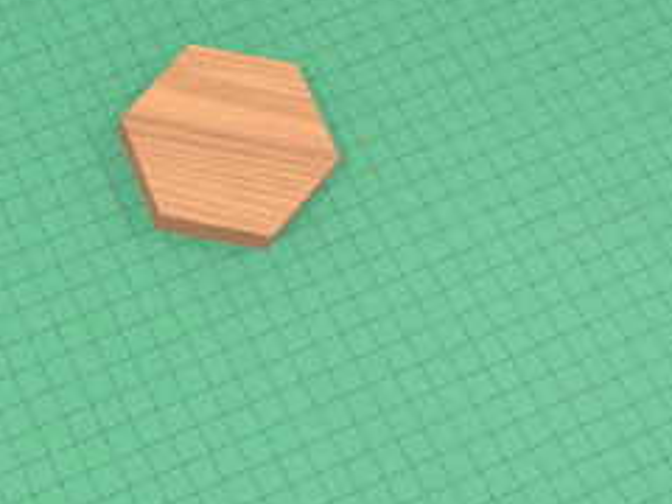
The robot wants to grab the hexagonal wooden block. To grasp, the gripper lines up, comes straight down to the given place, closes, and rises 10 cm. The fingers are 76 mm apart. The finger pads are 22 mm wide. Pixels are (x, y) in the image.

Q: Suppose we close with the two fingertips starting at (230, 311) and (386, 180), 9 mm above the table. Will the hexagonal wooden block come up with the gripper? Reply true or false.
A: false
